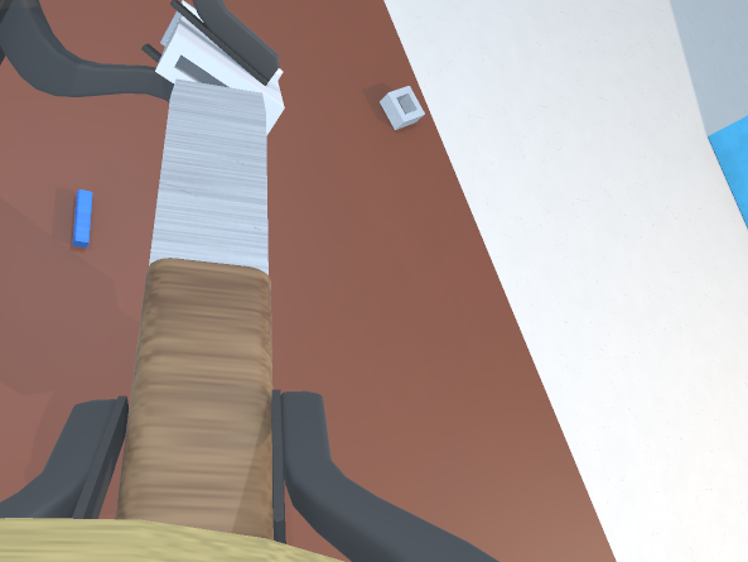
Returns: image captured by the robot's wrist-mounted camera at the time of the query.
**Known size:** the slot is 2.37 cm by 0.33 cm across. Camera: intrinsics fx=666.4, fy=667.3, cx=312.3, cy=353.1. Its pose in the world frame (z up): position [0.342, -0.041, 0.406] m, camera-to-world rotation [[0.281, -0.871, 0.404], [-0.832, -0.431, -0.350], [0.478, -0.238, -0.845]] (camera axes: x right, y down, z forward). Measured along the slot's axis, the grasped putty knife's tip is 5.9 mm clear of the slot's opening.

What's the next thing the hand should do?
Tilt the grasped putty knife's rear end 3° right and 20° toward the top of the picture, pivoting on its tip. Turn it 24° clockwise, as seen from its rear end. Shift the grasped putty knife 2 mm toward the bottom of the picture. Then push it straight in.

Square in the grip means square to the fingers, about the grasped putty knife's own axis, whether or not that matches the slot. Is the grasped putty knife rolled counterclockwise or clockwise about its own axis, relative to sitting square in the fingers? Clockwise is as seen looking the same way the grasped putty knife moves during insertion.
Clockwise

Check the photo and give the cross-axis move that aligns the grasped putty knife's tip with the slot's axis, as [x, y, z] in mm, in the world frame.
[-0.9, -1.3, -1.3]

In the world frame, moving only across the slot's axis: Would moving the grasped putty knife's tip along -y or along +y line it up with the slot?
-y

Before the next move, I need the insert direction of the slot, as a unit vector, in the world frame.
[0.80, 0.04, -0.60]

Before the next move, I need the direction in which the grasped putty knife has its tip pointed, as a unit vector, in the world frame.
[0.93, 0.19, -0.32]
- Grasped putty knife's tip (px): (219, 87)
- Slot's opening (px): (221, 90)
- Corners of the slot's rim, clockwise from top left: (180, 54), (266, 112), (259, 123), (174, 67)
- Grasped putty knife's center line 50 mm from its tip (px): (211, 241)
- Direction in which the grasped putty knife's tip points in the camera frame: [-0.05, -0.81, 0.58]
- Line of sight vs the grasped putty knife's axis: 33°
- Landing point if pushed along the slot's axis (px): (220, 81)
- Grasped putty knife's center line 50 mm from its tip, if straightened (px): (215, 158)
